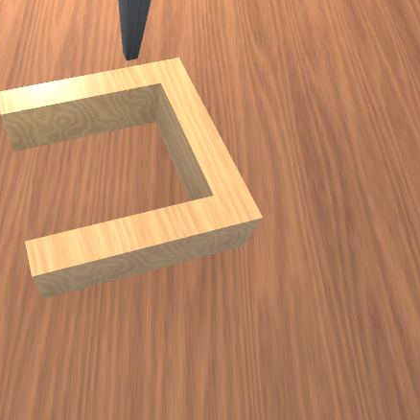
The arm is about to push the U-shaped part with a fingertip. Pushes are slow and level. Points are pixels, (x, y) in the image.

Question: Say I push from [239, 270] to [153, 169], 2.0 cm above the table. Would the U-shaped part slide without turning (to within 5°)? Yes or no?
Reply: Yes
